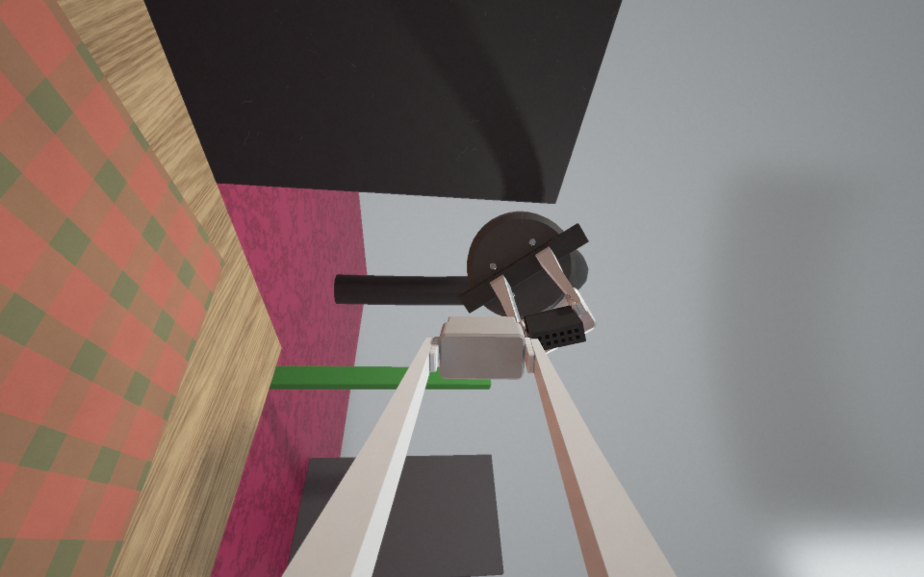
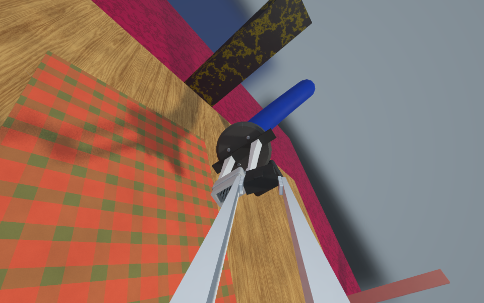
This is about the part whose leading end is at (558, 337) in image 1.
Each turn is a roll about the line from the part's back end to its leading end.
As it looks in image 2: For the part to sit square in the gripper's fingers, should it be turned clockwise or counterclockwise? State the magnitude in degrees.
19° clockwise
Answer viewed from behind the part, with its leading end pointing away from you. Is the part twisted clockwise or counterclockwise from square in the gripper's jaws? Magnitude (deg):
19° counterclockwise
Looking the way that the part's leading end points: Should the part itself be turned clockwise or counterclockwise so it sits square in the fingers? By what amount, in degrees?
19° clockwise
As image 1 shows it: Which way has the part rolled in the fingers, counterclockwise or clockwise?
clockwise
